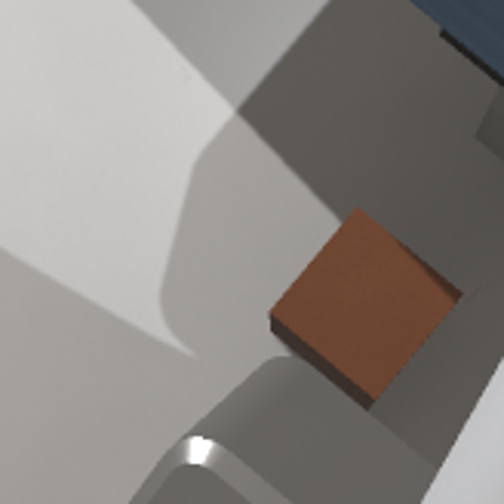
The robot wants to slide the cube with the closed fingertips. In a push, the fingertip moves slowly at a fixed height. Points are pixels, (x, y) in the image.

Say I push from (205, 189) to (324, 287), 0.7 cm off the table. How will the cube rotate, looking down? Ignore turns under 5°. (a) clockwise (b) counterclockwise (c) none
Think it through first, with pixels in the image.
In the image, it goes mostly right.
The center of mass is at (362, 314).
The push's line passes through the center of mass.
Pushing right, through the center of mass, slides it with almost no turn.
Answer: c
